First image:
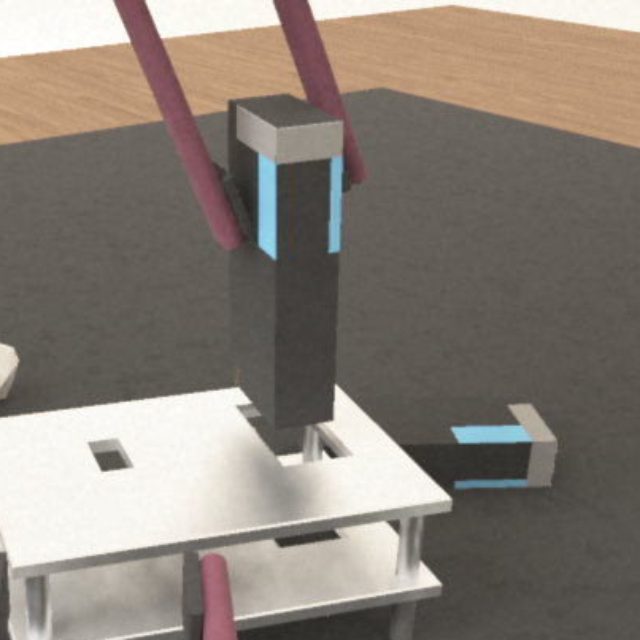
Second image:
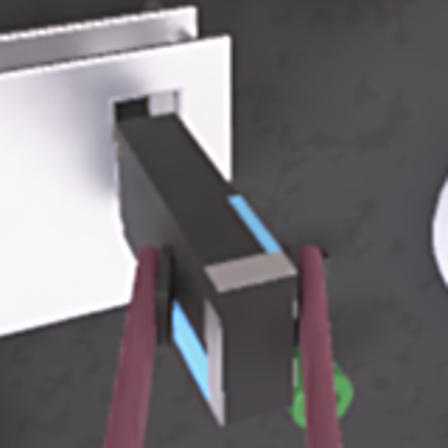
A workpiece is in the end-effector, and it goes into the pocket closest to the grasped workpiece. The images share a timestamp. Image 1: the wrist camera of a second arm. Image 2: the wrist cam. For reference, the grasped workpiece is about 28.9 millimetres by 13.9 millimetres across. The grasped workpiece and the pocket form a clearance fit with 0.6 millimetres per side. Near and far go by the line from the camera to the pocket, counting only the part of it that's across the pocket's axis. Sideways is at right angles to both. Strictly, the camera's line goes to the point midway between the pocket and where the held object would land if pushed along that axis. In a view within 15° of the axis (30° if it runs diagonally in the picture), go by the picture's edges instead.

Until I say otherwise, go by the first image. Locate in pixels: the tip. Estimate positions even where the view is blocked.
(280, 399)
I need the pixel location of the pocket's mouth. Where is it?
(291, 429)
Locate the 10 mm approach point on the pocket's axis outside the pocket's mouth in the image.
(293, 390)
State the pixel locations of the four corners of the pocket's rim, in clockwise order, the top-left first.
(239, 406), (297, 399), (348, 454), (285, 463)
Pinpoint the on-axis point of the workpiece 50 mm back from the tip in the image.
(282, 184)
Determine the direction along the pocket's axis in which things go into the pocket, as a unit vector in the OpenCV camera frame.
[0.02, 0.89, 0.45]
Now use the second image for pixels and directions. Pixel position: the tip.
(148, 174)
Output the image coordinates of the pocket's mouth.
(150, 156)
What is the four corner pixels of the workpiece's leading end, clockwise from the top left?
(113, 121), (175, 111), (180, 223), (122, 236)
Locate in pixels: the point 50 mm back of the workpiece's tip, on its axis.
(226, 300)
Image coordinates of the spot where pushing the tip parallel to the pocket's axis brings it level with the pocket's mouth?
(137, 158)
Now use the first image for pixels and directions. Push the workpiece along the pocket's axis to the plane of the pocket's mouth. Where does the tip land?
(279, 431)
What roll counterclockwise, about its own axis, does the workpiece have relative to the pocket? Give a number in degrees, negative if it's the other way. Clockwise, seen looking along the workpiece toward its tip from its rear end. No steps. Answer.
0
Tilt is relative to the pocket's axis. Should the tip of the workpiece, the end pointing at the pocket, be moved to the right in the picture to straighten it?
No
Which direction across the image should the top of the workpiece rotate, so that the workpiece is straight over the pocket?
Right
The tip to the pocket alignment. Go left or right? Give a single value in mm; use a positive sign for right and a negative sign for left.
2.9
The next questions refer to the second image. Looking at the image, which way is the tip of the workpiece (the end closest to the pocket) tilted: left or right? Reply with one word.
right
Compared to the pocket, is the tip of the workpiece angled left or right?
Right.
